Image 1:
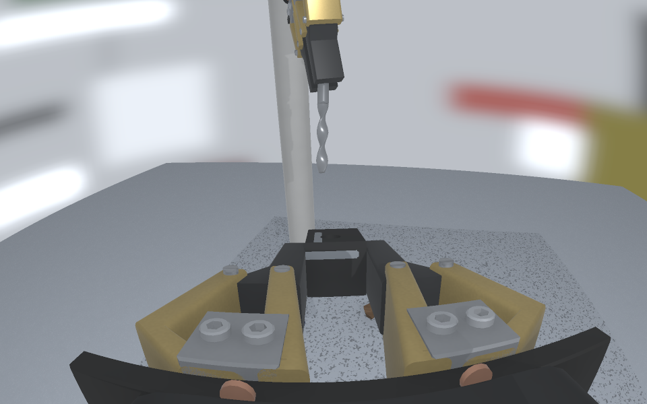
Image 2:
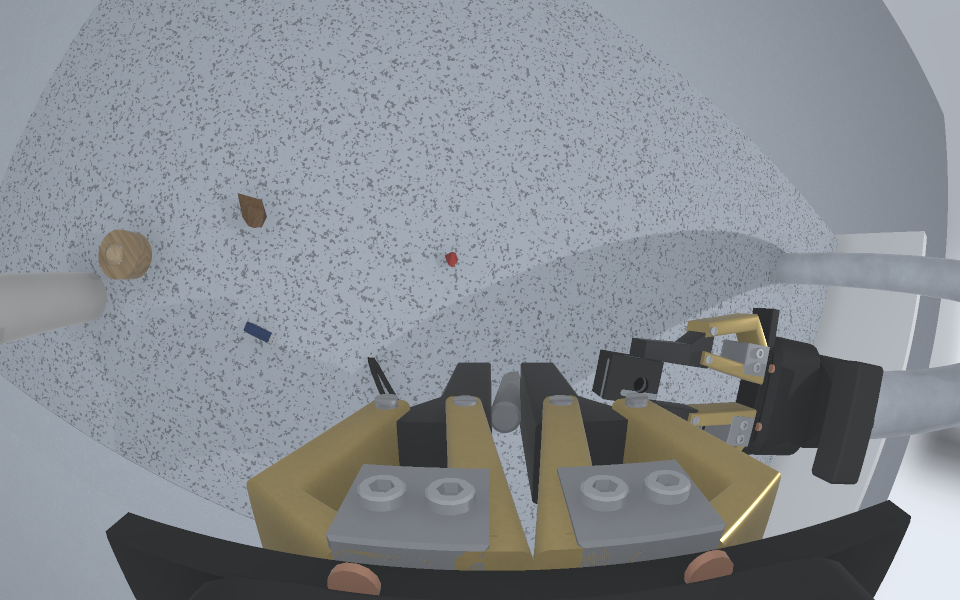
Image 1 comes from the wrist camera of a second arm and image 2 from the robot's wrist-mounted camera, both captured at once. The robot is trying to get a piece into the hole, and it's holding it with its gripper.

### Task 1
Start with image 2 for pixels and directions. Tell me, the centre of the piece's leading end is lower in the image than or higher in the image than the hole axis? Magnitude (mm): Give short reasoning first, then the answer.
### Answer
Leading end at [511, 378], hole at [641, 385]
Gap along the axis ≈ 26.3 mm
Pushed straight in, it lands at [506, 368]
Its miss has a component of 20.3 px up in the image
Scale that way ≈ 2.08 px/mm
Offset = 20.3 / 2.08 = 9.8 mm
Answer: higher, 9.8 mm
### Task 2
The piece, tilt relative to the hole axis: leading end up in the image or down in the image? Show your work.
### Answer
Leading end at [511, 378]
50 mm back along its center line: [508, 397]
If it were straight, that would be at [526, 407]
The difference has a component of 10.1 px up in the image
At about 3.3 px/mm, that's 10.1 / 3.3 = 3.1 mm
Its rear end leans asin(3.1 / 50) = 4° that way, so its leading end points down in the image
Answer: down
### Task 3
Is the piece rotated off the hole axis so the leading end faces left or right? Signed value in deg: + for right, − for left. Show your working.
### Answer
Leading end at [511, 378]
50 mm back along its center line: [508, 397]
If it were straight, that would be at [526, 407]
The difference has a component of 18.5 px left
At about 3.39 px/mm, that's 18.5 / 3.39 = 5.5 mm
Its rear end leans asin(5.5 / 50) = 6° that way, so its leading end points right
Answer: 6
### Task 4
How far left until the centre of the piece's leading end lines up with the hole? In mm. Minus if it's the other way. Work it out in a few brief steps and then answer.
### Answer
Leading end at [511, 378], hole at [641, 385]
Gap along the axis ≈ 26.3 mm
Pushed straight in, it lands at [506, 368]
Its miss has a component of 136.3 px left
Scale that way ≈ 2.04 px/mm
Offset = 136.3 / 2.04 = 66.8 mm
Answer: -66.8
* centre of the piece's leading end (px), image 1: [321, 172]
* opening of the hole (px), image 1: [330, 236]
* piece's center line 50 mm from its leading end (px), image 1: [323, 96]
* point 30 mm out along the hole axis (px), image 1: [328, 160]
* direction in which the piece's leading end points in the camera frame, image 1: [-0.01, 1.00, -0.03]
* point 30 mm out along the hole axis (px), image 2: [666, 397]
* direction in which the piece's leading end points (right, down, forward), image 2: [0.08, 0.06, 0.99]
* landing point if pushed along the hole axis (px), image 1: [323, 215]
